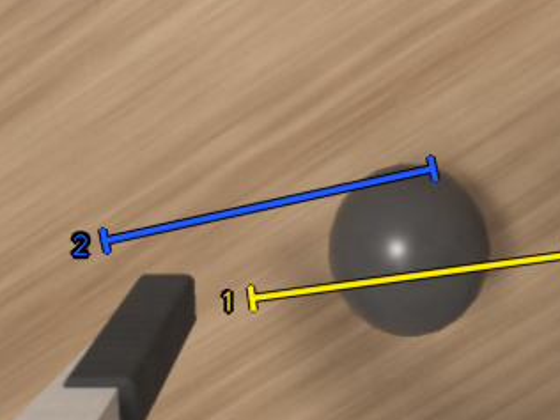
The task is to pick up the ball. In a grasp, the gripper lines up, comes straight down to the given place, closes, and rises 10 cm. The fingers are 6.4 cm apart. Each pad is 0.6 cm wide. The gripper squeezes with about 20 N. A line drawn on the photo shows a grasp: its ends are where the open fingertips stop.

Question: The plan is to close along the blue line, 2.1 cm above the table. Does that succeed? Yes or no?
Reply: No
